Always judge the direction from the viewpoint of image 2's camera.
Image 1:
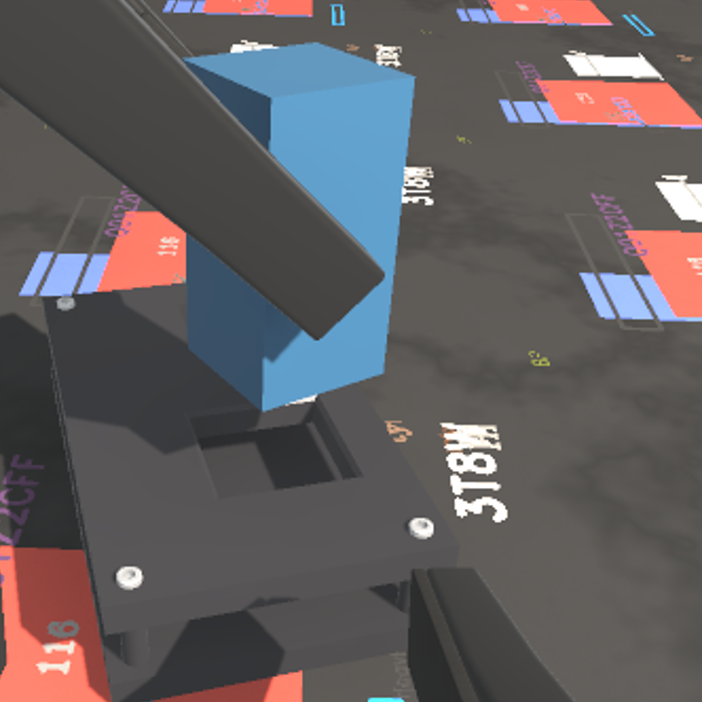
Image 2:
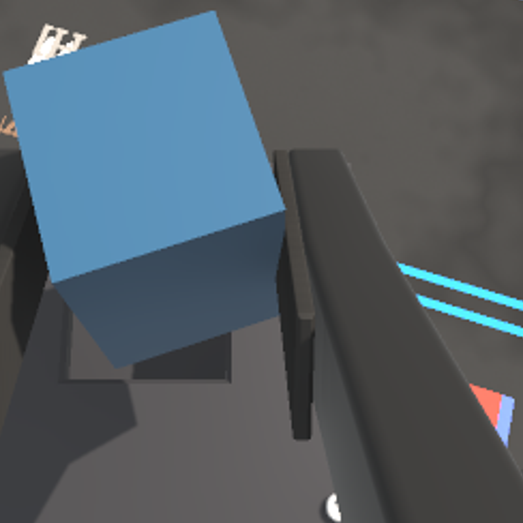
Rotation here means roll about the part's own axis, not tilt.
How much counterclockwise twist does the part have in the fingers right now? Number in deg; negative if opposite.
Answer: 17
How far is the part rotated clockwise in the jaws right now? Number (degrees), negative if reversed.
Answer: -17
